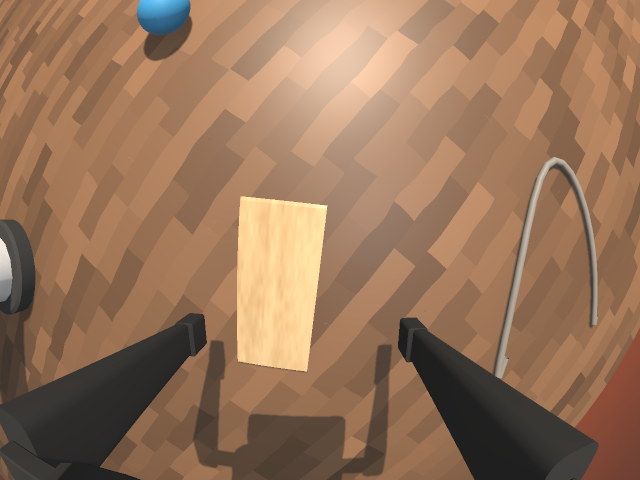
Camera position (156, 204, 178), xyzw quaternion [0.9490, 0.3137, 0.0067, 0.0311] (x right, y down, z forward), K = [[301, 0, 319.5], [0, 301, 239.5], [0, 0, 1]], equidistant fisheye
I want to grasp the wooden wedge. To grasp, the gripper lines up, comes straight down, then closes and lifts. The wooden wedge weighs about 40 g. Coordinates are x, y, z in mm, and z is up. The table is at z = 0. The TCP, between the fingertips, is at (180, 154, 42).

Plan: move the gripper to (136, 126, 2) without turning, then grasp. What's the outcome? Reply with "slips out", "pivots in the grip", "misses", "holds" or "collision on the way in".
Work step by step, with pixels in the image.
Open fingertips: (156, 297) and (297, 305)
Their height above the table: 2 mm
Way in: a finger hits the wooden wedge at (309, 297).
Answer: collision on the way in
